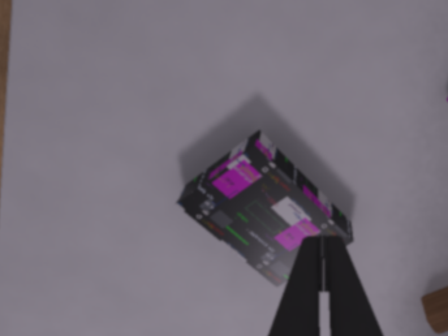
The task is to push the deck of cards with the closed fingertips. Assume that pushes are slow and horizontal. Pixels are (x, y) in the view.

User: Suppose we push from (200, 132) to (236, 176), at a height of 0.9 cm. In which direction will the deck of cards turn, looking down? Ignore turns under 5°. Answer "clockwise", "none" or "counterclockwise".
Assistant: none
